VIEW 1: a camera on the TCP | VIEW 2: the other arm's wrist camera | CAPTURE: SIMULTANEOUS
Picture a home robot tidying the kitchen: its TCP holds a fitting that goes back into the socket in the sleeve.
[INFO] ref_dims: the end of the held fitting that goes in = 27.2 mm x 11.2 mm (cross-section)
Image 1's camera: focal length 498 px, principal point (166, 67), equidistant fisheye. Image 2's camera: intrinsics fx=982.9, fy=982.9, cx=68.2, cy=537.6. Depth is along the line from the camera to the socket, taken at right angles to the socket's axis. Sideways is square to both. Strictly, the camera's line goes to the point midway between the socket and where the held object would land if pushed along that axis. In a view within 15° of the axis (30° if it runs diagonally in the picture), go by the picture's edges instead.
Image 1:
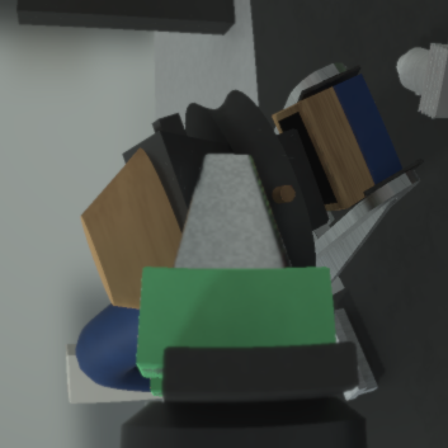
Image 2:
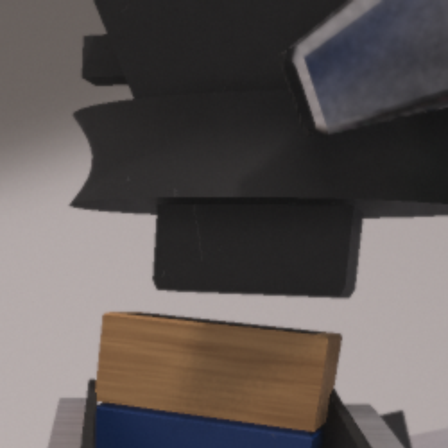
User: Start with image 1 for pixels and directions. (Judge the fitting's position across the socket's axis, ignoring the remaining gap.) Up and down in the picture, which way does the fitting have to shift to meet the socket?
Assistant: Up
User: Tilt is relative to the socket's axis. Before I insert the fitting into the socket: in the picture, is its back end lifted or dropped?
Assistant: Lifted
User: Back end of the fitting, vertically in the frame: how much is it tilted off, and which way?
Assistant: 3°, up
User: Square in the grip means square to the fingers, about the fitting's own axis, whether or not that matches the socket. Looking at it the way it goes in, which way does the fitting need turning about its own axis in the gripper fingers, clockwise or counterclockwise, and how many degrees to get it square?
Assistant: 28° counterclockwise
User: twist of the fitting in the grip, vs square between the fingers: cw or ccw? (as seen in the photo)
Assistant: cw
